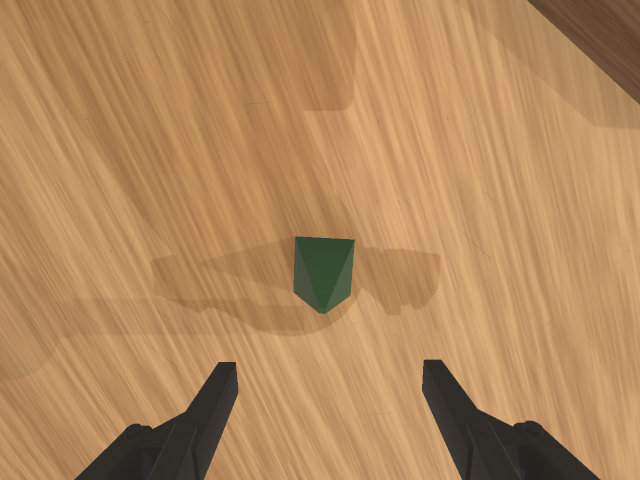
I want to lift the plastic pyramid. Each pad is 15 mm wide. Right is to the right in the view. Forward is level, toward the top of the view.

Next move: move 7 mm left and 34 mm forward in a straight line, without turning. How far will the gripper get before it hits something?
All the way
